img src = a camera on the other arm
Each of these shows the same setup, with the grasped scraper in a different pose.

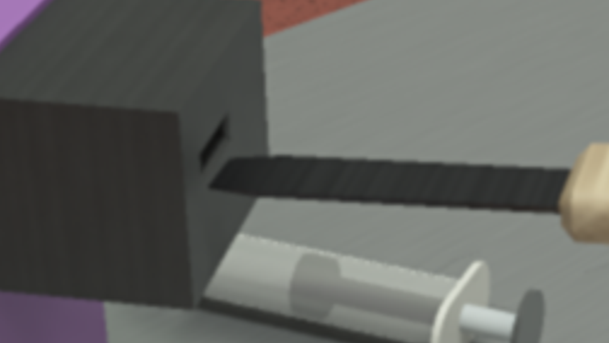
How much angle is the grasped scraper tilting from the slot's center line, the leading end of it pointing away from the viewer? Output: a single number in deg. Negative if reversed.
+7

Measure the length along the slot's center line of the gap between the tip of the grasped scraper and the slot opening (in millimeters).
2

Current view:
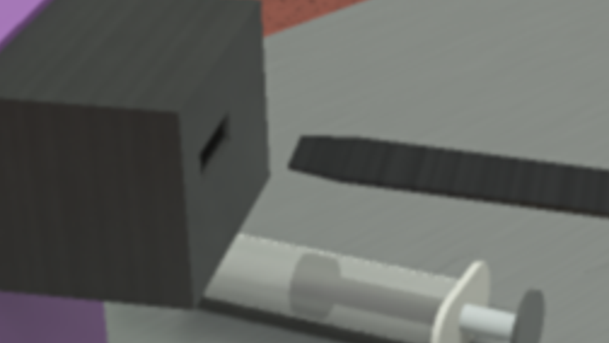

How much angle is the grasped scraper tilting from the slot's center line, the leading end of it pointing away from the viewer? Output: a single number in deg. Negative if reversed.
-3

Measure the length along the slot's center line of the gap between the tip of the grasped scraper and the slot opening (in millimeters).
13

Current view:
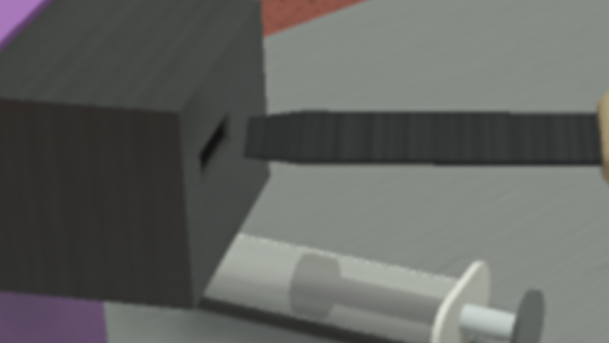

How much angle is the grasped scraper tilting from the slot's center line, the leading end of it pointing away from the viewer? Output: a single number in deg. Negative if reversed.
-9

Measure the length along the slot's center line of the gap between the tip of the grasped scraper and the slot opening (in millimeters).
5

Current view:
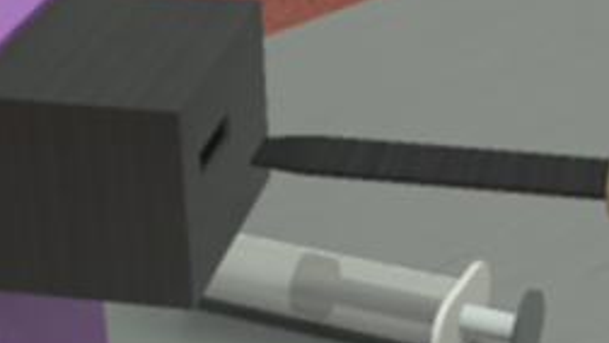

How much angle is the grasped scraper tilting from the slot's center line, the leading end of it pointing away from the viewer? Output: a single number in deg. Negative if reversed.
0

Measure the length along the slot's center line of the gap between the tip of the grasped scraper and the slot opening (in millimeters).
7
